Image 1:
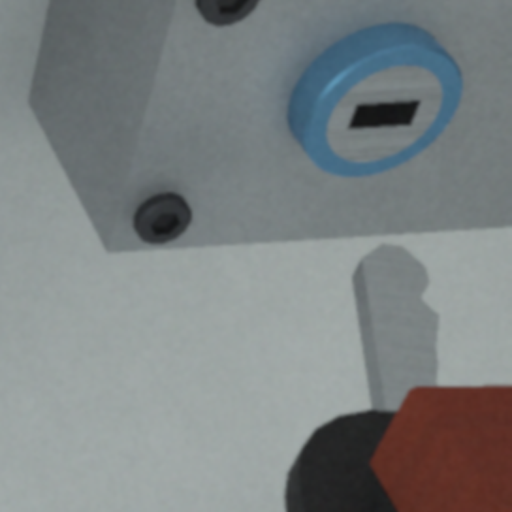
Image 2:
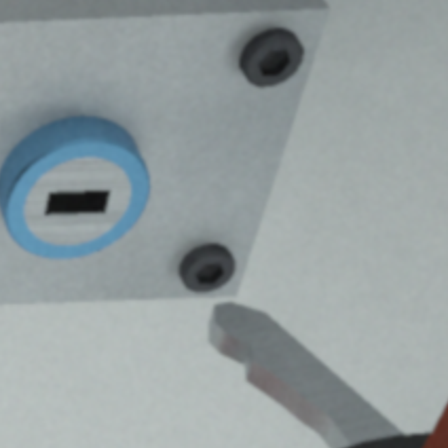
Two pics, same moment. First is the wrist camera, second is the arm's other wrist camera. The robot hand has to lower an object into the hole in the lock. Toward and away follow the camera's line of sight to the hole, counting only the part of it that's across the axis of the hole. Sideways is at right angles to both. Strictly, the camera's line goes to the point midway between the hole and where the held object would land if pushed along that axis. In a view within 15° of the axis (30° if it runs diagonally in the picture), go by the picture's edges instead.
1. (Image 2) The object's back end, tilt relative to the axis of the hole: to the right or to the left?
Right

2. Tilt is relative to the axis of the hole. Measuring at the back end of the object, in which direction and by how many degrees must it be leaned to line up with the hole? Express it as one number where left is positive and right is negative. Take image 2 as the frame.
+16°

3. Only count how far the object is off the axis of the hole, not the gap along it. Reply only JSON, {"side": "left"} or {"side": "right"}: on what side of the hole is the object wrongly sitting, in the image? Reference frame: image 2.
{"side": "right"}
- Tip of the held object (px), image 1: [387, 254]
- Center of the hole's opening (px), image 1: [383, 114]
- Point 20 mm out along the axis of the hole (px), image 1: [462, 211]
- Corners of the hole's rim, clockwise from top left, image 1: [356, 104], [421, 99], [410, 125], [346, 129]
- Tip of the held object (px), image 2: [219, 312]
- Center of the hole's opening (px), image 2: [77, 202]
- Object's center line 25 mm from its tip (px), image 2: [363, 443]
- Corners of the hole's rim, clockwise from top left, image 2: [48, 191], [111, 189], [105, 212], [43, 214]
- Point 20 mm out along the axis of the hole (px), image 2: [116, 300]
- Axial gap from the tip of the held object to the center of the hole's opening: 24.9 mm
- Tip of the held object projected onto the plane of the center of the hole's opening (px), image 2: [160, 188]
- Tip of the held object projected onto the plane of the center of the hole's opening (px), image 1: [296, 131]
